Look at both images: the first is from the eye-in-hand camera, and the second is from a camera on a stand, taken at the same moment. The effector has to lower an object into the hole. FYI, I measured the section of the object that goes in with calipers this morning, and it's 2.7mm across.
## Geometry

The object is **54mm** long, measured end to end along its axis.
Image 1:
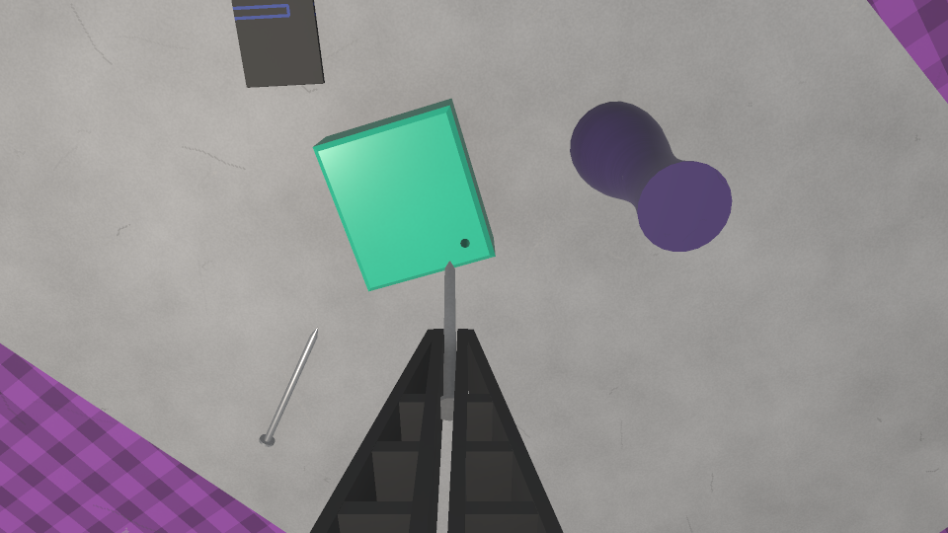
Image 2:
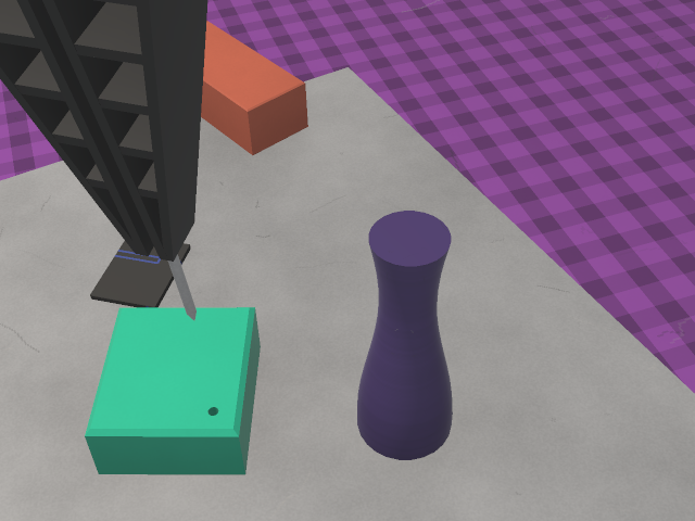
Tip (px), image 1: (449, 261)
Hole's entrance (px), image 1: (465, 243)
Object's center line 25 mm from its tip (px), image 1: (449, 318)
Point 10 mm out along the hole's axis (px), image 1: (464, 254)
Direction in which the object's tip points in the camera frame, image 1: [-0.03, -0.52, 0.85]
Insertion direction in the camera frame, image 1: [0.00, -0.36, 0.93]
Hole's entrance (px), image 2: (213, 411)
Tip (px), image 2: (194, 319)
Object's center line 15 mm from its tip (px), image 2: (183, 287)
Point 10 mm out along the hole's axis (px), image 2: (208, 388)
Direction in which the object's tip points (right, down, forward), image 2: [0.05, 0.58, 0.81]
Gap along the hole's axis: 30.6 mm
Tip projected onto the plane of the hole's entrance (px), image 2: (209, 393)
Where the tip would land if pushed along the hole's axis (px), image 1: (453, 226)
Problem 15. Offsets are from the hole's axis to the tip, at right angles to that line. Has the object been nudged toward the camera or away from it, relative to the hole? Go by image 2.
Away from it
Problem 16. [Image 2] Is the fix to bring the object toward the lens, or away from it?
Toward the lens, 6.5 mm.
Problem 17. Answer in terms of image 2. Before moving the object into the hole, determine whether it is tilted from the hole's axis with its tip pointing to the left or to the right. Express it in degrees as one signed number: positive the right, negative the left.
4
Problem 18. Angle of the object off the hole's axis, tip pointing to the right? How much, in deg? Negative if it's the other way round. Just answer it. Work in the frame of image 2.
4
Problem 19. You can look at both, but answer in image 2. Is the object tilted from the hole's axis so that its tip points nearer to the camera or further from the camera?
Further
